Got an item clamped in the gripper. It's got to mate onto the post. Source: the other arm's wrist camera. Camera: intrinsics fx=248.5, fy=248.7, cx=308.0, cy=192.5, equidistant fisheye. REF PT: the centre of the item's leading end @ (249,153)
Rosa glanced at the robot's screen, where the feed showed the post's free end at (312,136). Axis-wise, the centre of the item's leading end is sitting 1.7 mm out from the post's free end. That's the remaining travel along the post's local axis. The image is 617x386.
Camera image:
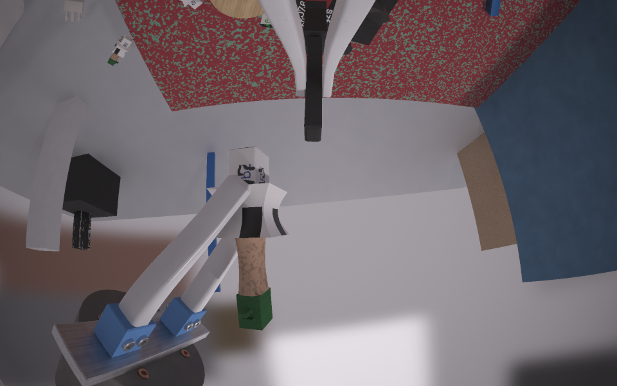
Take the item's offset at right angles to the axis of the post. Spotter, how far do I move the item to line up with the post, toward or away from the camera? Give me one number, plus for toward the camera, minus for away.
+16 mm
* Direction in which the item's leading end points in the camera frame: [-0.04, -0.99, 0.13]
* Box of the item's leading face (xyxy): [227, 145, 269, 159]

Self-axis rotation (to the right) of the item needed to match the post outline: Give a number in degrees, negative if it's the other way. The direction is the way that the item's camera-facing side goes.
9

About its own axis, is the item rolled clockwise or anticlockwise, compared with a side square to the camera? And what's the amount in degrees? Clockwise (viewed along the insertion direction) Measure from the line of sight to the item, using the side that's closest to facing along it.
Anticlockwise, 23°

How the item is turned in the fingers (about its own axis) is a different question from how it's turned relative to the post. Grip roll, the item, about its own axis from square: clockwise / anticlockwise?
Anticlockwise
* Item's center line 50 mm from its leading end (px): (252,275)
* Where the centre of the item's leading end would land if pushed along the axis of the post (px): (250,149)
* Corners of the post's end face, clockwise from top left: (307,129), (318,130), (317,141), (307,141)

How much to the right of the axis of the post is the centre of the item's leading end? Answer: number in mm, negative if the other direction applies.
-24

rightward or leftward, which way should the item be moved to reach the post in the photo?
rightward
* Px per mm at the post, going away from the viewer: 1.4

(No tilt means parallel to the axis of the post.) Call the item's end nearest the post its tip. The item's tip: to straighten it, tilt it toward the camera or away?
Away, by 8°.

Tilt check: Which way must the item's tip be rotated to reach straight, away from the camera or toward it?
The tip must be rotated 8° away from the camera.
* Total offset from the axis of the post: 29 mm
